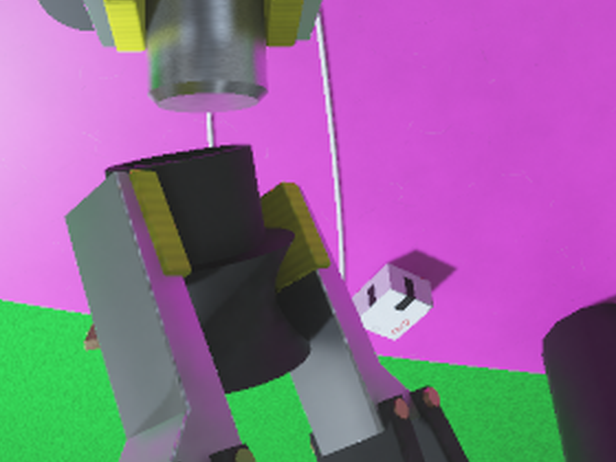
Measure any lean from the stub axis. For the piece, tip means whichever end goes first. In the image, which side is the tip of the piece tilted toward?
Left
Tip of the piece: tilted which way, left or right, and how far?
8° to the left
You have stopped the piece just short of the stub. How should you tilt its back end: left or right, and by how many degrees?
Left, 8°
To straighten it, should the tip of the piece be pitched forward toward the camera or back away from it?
The tip should be pitched back away from the camera.
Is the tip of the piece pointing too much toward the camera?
Yes
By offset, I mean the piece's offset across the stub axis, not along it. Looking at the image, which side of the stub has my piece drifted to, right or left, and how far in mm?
Left, 6.5 mm
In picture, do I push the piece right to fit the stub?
Yes
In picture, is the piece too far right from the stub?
No
